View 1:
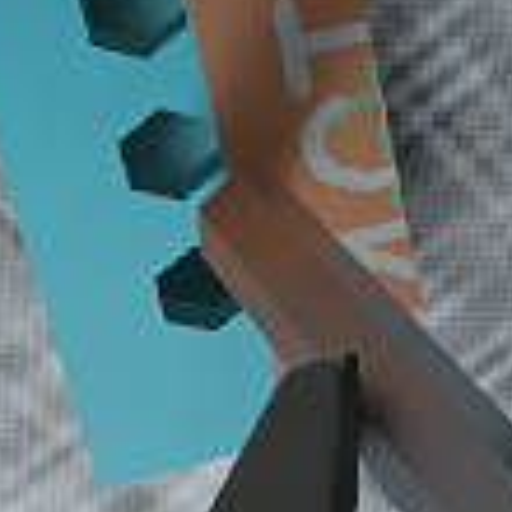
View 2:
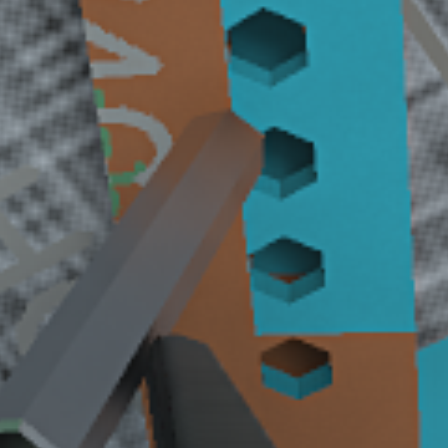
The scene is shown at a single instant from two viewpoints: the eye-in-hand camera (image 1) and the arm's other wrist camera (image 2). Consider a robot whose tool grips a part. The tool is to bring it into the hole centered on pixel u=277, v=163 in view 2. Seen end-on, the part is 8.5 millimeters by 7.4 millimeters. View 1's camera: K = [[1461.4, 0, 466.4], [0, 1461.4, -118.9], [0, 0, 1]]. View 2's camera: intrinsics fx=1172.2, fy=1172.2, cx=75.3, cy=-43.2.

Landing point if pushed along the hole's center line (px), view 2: (229,124)

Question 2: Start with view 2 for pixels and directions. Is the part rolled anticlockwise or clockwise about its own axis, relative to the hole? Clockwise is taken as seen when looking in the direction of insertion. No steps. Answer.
Clockwise

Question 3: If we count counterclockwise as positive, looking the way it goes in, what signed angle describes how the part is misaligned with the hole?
-8°

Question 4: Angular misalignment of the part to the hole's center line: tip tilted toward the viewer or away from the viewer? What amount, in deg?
1° toward
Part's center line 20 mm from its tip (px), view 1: (350,343)
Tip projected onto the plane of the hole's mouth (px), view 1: (237,193)
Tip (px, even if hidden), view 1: (240,215)
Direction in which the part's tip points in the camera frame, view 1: [-0.51, -0.25, 0.82]
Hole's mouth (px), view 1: (171,155)
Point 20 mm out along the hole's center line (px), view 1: (177,305)
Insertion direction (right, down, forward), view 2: [0.13, -0.39, 0.91]

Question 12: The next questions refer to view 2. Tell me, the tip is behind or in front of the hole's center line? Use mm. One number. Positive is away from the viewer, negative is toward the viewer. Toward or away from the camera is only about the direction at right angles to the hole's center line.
-5

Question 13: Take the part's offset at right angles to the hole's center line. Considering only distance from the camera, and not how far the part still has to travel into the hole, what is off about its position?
It is too close to the camera
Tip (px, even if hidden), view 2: (228,142)

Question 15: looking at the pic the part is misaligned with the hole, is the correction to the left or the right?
to the right

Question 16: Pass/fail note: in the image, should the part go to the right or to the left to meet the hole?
To the right
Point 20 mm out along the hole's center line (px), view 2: (283,291)
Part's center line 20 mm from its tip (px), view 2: (149,265)

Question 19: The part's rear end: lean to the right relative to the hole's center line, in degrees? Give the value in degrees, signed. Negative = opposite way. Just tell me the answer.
-19

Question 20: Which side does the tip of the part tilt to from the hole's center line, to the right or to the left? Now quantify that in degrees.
19° right

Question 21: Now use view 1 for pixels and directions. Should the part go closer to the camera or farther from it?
Closer

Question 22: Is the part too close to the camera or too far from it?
Too far

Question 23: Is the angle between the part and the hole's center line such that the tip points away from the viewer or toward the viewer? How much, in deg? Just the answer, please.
3° away

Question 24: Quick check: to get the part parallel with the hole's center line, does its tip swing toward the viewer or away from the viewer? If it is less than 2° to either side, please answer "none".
Toward
